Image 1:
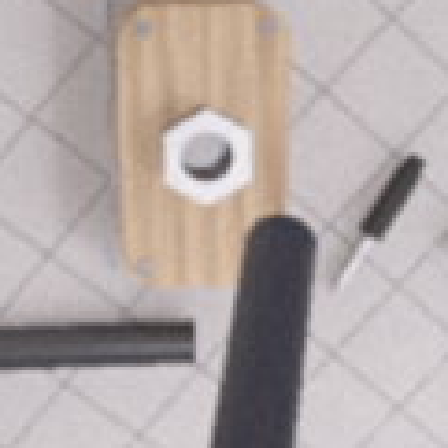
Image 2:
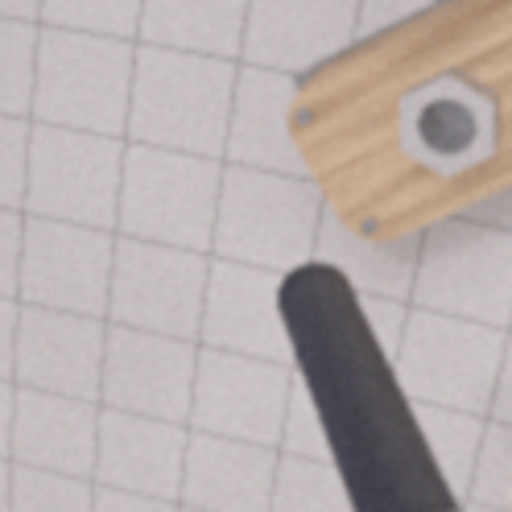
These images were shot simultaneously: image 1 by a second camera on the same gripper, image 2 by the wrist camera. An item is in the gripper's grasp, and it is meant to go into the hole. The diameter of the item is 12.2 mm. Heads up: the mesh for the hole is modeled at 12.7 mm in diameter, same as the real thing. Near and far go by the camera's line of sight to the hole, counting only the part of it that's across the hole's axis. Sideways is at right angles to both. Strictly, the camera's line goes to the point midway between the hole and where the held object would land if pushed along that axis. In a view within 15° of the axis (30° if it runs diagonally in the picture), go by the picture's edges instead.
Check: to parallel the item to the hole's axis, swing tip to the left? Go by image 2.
No
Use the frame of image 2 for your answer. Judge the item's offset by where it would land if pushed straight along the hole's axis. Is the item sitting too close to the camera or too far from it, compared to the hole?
Too far
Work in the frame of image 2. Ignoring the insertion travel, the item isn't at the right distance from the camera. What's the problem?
It's too far from the camera.
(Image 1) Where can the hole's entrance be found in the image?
(207, 157)
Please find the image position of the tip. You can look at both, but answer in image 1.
(281, 243)
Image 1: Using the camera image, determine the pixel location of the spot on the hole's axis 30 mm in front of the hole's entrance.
(223, 187)
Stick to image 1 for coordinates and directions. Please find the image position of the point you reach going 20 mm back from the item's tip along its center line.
(270, 318)
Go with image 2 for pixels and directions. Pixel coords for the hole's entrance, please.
(447, 126)
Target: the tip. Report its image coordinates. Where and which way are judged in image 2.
(314, 296)
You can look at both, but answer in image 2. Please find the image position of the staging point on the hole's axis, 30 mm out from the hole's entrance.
(420, 171)
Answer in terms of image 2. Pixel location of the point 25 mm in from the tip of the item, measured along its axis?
(345, 368)
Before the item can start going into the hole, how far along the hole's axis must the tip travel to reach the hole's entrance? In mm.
Can't tell exactly at this size: roughly 66 to 98 mm. A closer look would settle it.
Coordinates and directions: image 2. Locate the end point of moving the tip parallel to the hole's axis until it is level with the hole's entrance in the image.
(421, 127)
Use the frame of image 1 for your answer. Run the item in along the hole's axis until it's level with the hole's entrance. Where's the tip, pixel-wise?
(216, 136)
